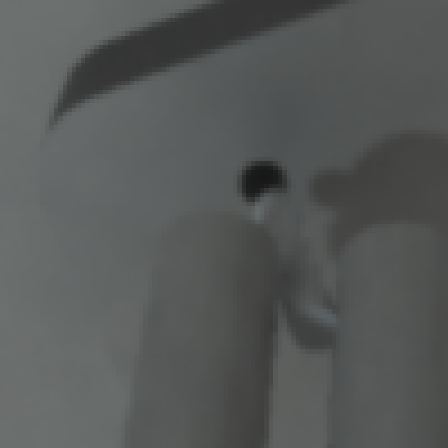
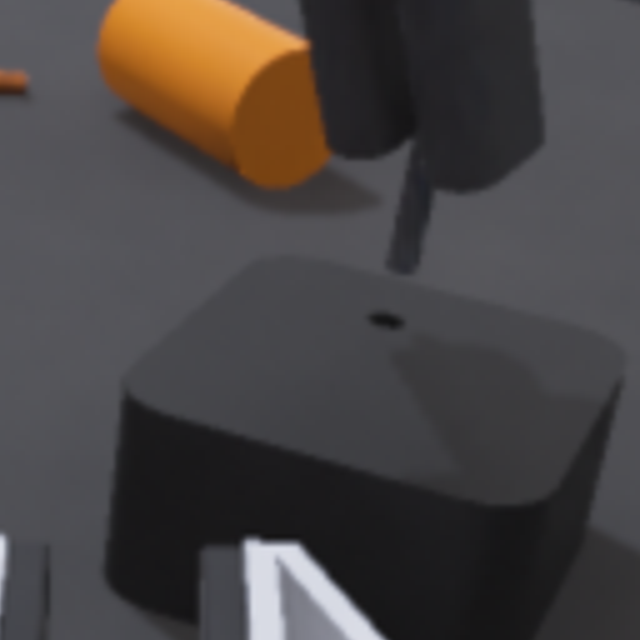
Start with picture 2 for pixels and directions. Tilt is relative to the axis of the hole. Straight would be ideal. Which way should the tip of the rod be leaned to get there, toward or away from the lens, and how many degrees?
Toward the lens, 6°
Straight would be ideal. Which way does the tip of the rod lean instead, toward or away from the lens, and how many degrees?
Away from the lens, 6°
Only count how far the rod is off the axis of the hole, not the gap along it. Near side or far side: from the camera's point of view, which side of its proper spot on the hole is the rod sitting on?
Near side
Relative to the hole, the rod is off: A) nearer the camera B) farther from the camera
A
